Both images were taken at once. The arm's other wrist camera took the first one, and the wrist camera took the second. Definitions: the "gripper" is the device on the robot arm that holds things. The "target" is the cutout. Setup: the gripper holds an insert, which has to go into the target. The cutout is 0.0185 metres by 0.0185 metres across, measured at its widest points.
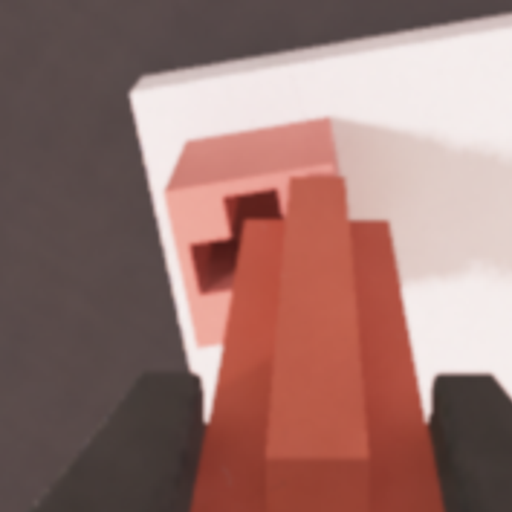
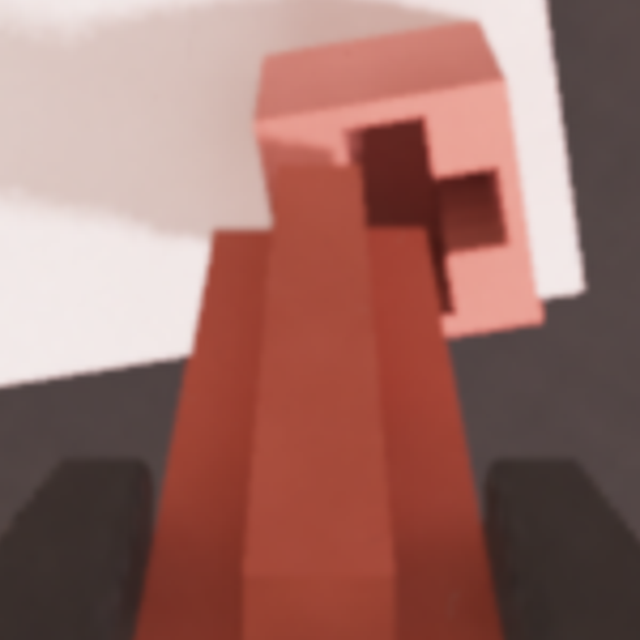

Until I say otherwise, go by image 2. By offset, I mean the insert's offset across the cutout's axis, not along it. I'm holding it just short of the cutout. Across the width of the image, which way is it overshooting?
To the left.
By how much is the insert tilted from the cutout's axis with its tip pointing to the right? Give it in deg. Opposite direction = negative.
0
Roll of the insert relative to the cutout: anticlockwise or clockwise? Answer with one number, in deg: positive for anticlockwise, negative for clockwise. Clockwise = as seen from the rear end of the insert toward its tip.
-10
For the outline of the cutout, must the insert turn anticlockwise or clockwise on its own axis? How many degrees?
10° anticlockwise
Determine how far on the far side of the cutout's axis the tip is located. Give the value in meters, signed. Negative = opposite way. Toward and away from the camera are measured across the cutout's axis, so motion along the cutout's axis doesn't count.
0.0024
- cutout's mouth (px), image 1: (262, 259)
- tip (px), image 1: (317, 245)
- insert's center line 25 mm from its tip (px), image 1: (317, 316)
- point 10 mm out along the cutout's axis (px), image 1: (259, 284)
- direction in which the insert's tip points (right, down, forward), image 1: [0.00, -0.30, 0.95]
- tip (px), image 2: (318, 267)
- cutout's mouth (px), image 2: (399, 223)
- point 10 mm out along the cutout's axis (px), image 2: (404, 257)
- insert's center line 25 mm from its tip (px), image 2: (318, 370)
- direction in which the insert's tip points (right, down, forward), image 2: [0.00, -0.30, 0.95]
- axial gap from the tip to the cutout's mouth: 0.0034 m
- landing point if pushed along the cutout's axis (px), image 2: (318, 255)
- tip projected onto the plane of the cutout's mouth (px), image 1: (317, 237)
